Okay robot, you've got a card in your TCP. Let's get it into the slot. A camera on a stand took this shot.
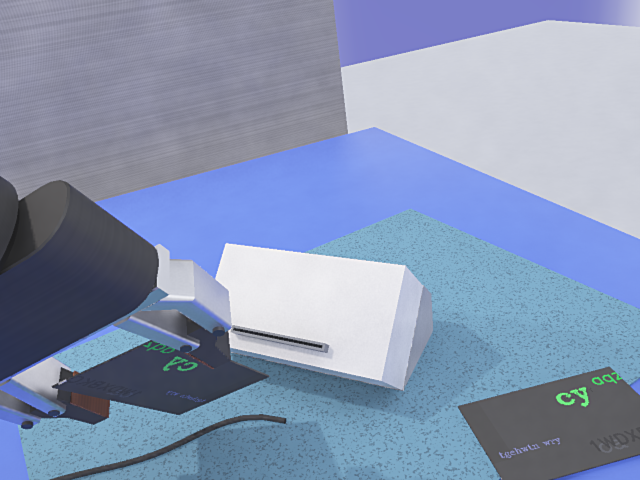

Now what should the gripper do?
Tilt the card's back end 2 deg down in the image, pivoting on its tip. Turn it 33 deg clockwise, as seen from its back end. Move the card 36 mm up in the image and 13 mm closer to the camera. Then guide it straight in.
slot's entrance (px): (276, 337)
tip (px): (223, 395)
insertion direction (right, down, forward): [0.39, 0.34, 0.85]
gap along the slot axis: 10 mm
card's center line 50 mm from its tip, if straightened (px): (162, 382)
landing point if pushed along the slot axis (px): (233, 397)
